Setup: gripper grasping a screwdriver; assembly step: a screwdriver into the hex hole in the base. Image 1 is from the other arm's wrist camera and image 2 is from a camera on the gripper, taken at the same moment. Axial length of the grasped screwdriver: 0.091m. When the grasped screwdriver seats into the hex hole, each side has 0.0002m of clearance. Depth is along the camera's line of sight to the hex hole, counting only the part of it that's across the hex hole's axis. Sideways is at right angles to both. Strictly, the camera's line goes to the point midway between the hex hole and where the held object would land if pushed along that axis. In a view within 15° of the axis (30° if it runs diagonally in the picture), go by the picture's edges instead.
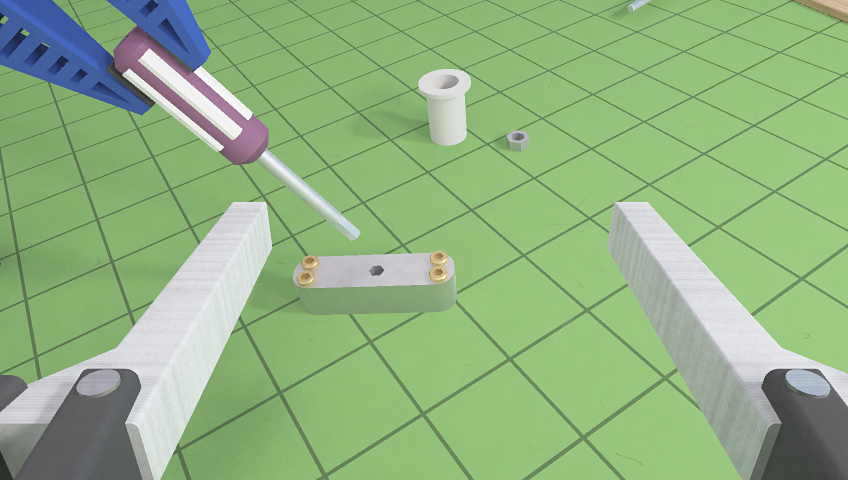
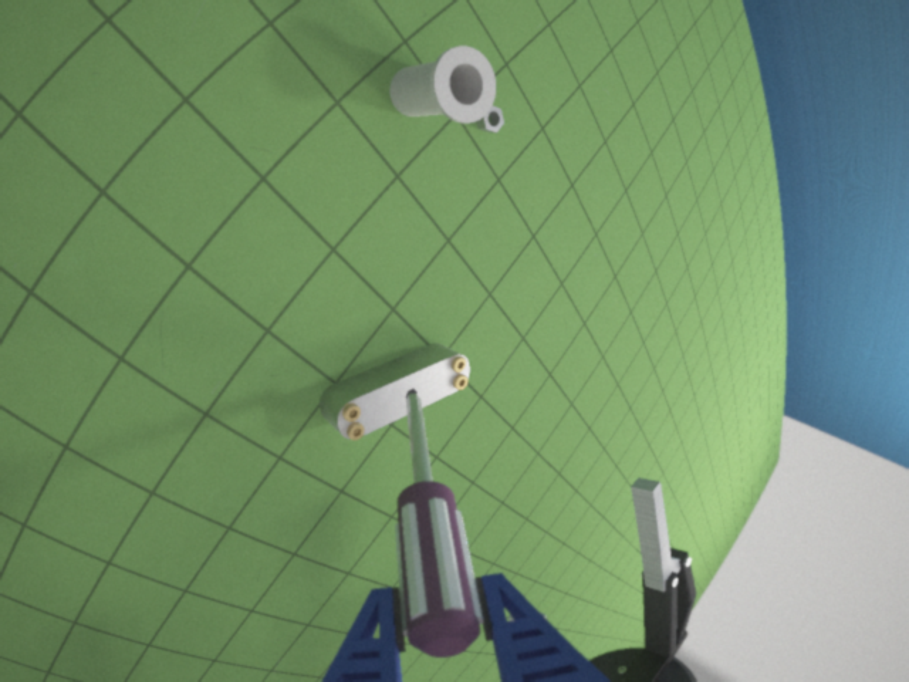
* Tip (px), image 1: (355, 235)
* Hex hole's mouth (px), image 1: (376, 270)
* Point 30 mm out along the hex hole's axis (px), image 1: (362, 206)
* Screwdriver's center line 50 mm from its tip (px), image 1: (245, 141)
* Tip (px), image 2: (413, 399)
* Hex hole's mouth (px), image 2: (411, 394)
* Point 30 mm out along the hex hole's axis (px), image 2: (464, 429)
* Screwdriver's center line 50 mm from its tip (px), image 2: (426, 506)
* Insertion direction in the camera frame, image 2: [-0.63, -0.31, 0.72]
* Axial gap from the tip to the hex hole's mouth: 11.5 mm
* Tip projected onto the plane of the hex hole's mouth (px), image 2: (394, 386)
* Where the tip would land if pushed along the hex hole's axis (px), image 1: (361, 258)

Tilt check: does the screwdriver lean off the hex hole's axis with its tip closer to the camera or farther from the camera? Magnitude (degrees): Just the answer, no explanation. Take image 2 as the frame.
Farther, 19°

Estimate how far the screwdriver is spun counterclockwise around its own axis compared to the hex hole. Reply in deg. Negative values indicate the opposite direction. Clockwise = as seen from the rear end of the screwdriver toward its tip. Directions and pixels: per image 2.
0

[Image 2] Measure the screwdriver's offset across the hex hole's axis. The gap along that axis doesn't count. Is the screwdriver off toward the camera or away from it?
toward

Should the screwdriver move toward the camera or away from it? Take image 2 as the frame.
away

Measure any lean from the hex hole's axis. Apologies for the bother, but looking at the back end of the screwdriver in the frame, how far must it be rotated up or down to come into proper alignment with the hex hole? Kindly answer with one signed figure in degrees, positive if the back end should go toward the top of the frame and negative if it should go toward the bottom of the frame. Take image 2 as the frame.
+25°
